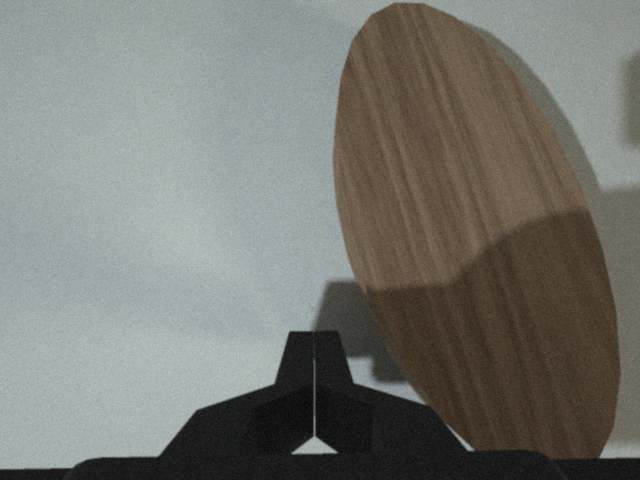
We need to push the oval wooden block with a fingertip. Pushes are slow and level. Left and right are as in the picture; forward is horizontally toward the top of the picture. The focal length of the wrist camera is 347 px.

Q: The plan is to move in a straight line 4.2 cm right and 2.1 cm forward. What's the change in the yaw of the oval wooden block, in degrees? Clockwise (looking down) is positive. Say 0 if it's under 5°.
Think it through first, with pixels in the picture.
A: The push goes from (313, 353) to (437, 289).
In the picture, it goes mostly right.
The center of mass is at (453, 224).
The push's line passes below the center of mass.
Pushing right, below the center of mass, turns it counterclockwise.
Answer: -13

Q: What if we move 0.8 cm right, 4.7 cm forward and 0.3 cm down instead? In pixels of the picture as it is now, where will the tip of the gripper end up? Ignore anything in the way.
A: (337, 215)

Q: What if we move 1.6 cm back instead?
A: (313, 404)

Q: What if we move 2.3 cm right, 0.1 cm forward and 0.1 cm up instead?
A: (385, 351)

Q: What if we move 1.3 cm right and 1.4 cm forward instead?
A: (352, 309)
